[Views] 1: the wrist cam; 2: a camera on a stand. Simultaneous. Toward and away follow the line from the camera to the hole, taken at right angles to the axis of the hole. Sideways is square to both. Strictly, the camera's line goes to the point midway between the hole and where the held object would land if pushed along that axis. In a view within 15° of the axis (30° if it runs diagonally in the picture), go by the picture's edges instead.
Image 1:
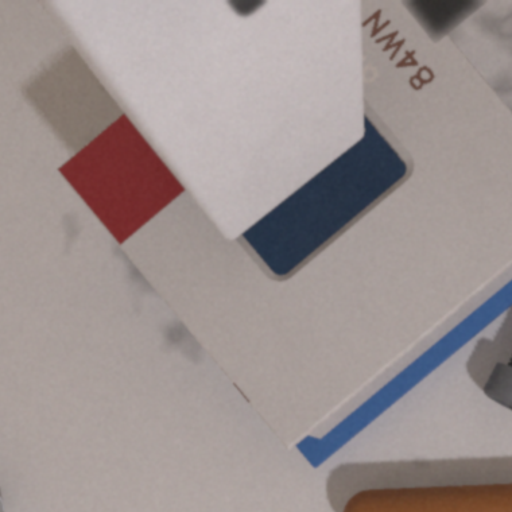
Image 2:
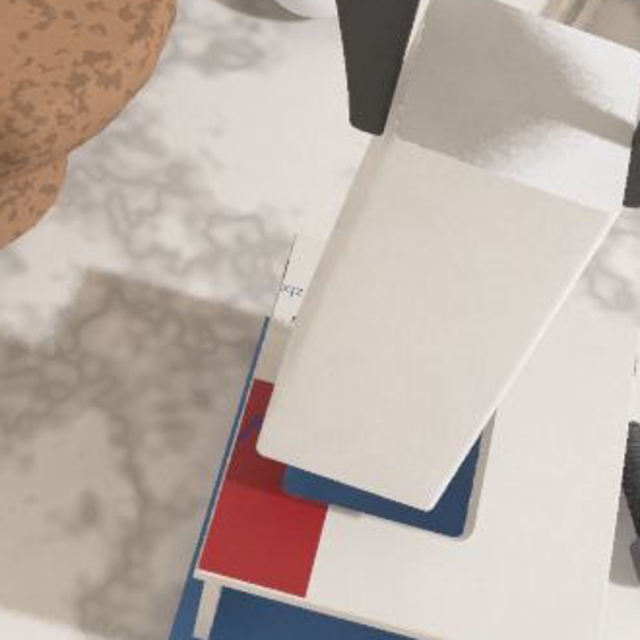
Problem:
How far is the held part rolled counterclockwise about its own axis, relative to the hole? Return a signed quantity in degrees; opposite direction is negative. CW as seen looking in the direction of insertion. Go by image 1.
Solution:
-1
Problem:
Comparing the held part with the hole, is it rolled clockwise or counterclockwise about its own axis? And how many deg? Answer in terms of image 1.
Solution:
clockwise, 1°
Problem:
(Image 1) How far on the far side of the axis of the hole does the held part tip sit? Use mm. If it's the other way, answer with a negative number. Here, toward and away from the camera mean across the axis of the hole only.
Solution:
6.0
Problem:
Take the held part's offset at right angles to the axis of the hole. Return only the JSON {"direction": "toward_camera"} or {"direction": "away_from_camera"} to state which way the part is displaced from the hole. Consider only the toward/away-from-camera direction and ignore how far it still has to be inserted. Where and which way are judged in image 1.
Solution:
{"direction": "away_from_camera"}
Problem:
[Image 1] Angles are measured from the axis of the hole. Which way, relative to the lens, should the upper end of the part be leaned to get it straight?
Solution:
Away from the lens
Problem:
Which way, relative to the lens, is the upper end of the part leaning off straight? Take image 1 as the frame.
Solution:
Toward the lens
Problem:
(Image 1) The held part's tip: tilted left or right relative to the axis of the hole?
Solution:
left
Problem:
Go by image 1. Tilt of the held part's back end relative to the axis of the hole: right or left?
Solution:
right
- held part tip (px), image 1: (241,115)
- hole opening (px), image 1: (289,156)
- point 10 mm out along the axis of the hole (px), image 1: (279,135)
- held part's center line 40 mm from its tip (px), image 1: (196,5)
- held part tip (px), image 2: (363,406)
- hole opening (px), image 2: (391,432)
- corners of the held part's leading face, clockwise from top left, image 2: (299,306), (465,364), (432,513), (254,452)
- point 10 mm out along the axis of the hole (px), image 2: (401,405)
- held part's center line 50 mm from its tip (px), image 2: (444,250)
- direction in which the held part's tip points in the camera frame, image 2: [-0.26, 0.59, 0.76]
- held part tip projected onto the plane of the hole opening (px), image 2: (353,437)
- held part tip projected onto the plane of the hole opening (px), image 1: (255,140)
